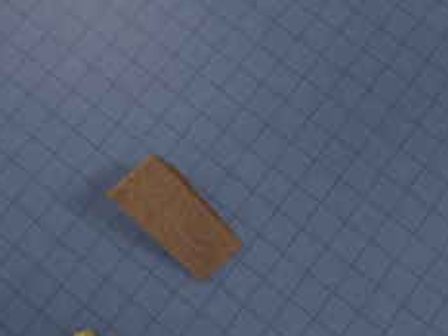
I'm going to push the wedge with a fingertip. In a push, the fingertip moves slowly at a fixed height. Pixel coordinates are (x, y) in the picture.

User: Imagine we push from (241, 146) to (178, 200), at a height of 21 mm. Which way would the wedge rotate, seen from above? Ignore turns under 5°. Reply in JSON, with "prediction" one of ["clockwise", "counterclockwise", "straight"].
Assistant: {"prediction": "straight"}
